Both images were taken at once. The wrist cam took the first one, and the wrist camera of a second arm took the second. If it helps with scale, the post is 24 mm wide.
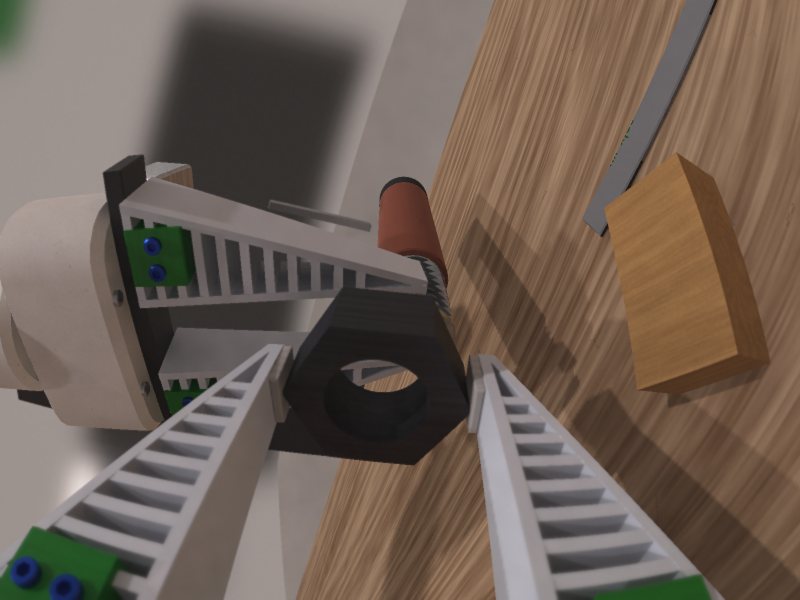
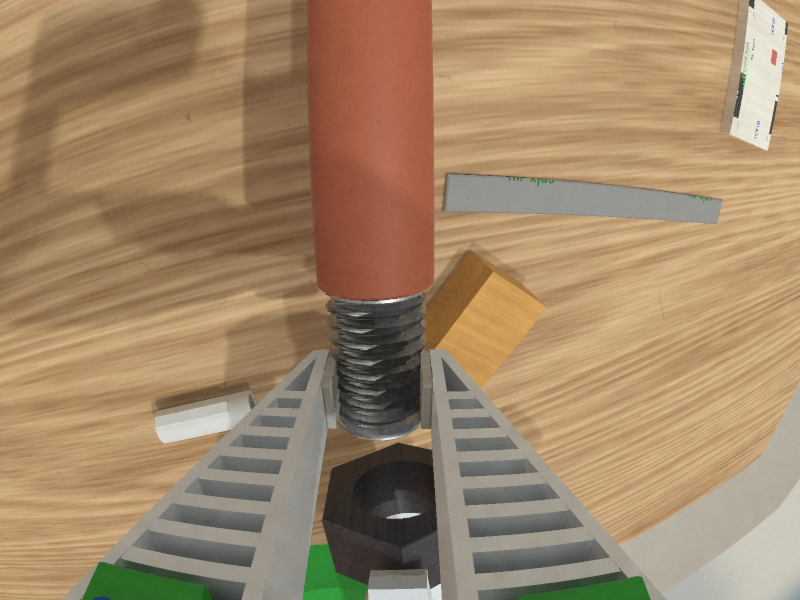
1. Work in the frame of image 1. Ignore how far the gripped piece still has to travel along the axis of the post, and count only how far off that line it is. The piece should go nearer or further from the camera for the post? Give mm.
Further, 5.9 mm.

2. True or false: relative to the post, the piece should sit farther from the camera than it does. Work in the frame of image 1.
True

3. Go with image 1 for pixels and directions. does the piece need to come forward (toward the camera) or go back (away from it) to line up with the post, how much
back, 5.9 mm

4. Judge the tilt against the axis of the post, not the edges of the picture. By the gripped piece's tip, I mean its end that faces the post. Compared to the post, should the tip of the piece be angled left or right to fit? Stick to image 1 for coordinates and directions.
Left.

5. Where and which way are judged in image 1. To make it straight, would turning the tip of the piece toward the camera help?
Yes

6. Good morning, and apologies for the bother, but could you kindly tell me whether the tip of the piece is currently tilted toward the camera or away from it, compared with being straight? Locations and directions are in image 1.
Away

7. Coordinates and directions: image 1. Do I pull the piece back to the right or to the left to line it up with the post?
right
